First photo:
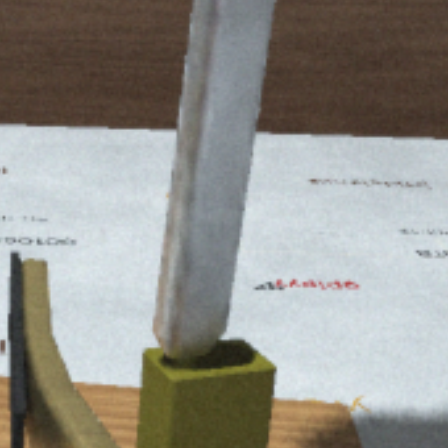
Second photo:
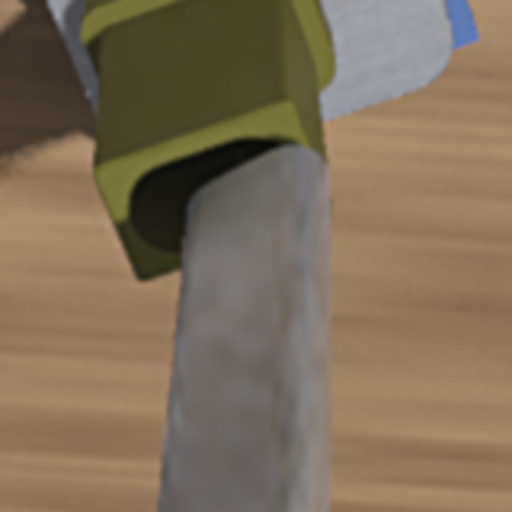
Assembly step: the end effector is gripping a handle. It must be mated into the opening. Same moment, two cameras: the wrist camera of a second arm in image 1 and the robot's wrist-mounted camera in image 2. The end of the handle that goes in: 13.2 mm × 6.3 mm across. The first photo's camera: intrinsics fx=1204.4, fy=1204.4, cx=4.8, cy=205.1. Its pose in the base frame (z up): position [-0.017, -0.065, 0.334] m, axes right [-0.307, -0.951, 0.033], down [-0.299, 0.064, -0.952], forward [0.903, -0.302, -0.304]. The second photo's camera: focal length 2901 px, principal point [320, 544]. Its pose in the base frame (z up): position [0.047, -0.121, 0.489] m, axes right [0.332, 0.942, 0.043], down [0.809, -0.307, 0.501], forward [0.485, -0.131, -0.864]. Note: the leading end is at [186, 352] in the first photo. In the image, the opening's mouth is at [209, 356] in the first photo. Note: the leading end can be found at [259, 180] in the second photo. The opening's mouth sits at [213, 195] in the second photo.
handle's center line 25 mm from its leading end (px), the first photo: [206, 206]
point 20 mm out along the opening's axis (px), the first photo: [219, 241]
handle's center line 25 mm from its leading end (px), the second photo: [253, 300]
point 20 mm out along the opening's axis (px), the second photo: [216, 291]
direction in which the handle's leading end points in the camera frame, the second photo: [0.00, -0.49, 0.87]
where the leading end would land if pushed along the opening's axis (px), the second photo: [259, 173]
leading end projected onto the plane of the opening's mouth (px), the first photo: [185, 361]

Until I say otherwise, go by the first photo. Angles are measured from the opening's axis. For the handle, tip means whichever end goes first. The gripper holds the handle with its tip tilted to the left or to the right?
The tip is tilted to the left.

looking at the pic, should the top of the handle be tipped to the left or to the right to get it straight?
left

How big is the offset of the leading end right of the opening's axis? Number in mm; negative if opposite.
-4

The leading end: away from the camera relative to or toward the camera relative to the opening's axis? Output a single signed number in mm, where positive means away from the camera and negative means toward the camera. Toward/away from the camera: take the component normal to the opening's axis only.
-3

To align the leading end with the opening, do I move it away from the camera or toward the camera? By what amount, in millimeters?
3 mm away

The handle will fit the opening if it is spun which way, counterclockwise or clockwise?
clockwise

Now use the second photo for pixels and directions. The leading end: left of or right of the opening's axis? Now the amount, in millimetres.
4 mm right

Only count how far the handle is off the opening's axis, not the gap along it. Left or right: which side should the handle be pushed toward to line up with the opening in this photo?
left
